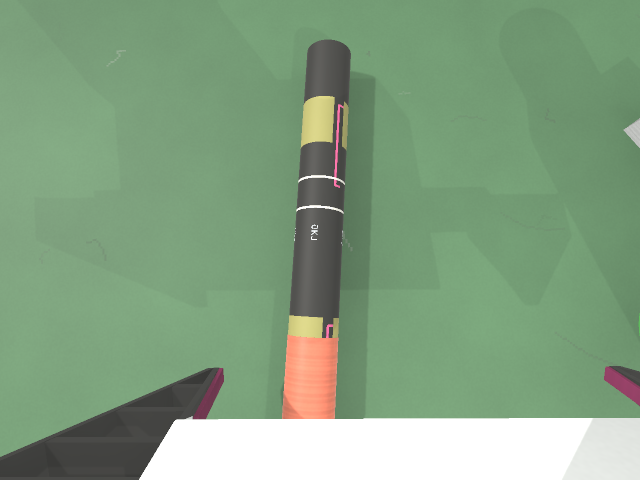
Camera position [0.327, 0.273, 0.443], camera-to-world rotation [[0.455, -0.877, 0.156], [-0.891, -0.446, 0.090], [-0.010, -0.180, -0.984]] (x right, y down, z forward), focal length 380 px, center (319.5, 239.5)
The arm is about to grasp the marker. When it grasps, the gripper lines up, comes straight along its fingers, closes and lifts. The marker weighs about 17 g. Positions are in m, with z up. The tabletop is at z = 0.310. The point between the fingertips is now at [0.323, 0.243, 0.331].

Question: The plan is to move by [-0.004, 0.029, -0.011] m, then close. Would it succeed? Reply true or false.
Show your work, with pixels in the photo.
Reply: Open fingertips: [146, 336] and [485, 334]
Their height above the table: 0.010 m
Way in: clear.
The fingers overlap it by 0.007 m from their tips.
Width at the pads: 0.015 m
Once gripped, the pads press on it about 15° from head-on.
Weight: about 17 g
Center of mass: [318, 244]
The pads can hold that.
Answer: true
